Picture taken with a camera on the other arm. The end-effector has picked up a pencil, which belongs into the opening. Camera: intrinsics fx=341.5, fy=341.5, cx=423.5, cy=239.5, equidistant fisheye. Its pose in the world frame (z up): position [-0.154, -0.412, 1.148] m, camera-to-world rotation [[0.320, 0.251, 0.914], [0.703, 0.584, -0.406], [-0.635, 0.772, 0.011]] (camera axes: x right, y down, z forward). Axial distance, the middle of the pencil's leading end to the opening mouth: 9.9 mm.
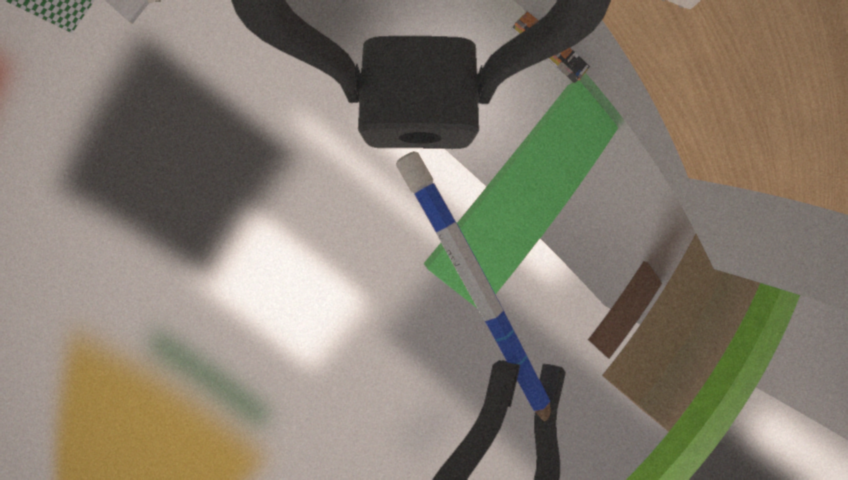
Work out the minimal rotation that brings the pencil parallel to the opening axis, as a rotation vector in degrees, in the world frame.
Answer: [26, -15, 2]
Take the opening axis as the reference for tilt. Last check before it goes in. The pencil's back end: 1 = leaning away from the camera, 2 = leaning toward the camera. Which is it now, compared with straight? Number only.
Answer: 1
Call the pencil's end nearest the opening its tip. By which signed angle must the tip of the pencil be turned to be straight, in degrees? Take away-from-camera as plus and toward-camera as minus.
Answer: +3°
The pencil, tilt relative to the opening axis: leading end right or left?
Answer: left
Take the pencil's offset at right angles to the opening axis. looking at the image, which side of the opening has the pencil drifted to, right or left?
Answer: left
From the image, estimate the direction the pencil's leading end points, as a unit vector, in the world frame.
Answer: [-0.45, -0.82, -0.36]
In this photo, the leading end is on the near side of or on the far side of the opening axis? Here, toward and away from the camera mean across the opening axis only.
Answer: near side
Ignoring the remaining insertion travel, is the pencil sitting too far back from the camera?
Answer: No.
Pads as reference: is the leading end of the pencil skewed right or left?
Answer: left
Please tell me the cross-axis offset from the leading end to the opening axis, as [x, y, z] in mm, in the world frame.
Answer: [12.7, -1.8, -3.1]
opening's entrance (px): [420, 138]
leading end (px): [405, 156]
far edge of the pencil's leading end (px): [405, 158]
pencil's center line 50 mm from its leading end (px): [475, 281]
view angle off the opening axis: 74°
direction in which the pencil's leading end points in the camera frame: [-0.49, -0.87, -0.08]
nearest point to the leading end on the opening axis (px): [420, 163]
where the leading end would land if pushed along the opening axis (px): [406, 128]
